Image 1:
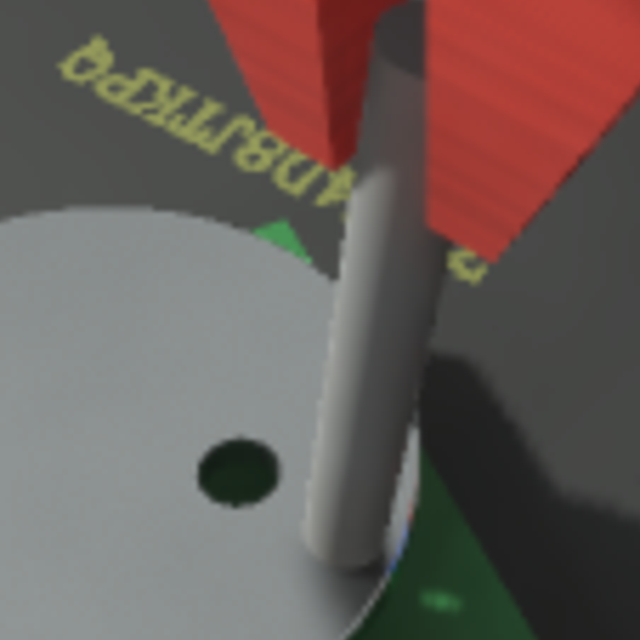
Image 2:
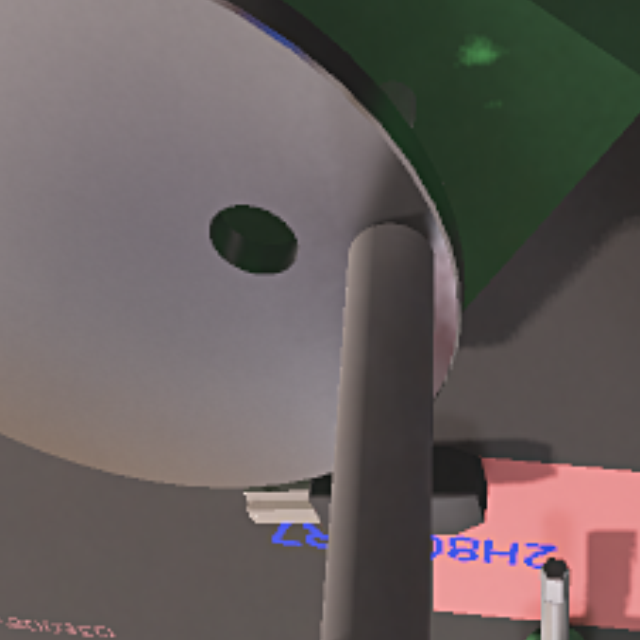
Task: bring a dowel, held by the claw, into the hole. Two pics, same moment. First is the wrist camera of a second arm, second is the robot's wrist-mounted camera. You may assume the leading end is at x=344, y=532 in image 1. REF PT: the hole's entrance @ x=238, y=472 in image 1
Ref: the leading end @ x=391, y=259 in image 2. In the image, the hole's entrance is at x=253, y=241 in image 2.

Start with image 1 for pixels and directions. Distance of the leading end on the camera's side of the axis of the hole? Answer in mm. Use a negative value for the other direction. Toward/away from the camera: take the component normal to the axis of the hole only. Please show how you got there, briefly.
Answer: Image 1: leading end at x=344, y=532, hole at x=238, y=472
Image 2: leading end at x=391, y=259, hole at x=253, y=241
Let g be the gap along the axis, d the offset away from image 1's camera, and s the offset to the right in image 1
s ≈ 11.4 mm
In image 1 it looks -8.3 mm out along the axis: 0.59 g + 0.81 d - 0.05 s = -8.3
In image 2 it looks -2.8 mm out along the axis: 0.72 g - 0.35 d - 0.61 s = -2.8
Solving: g = 0.8 mm, d = -10.2 mm
Answer: 10.2
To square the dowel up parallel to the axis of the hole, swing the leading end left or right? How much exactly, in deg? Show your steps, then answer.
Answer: Leading end at x=344, y=532
50 mm back along its center line: x=404, y=208
If it were straight, that would be at x=331, y=204
The difference has a component of 72.5 px right
At about 11.76 px/mm, that's 72.5 / 11.76 = 6.2 mm
Its tail end leans asin(6.2 / 50) = 7° that way, so its leading end points left
Answer: right, 7 degrees
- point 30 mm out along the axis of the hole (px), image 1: x=214, y=294
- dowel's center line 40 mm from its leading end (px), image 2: x=379, y=562
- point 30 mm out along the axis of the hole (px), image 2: x=196, y=465
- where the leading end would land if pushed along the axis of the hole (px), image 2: x=392, y=254
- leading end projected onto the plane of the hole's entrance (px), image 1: x=345, y=536
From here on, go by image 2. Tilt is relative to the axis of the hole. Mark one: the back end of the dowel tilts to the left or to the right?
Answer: right
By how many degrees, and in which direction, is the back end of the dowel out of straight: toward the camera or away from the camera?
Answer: 5°, toward the camera
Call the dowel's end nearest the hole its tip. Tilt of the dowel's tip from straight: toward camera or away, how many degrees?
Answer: Away, 5°
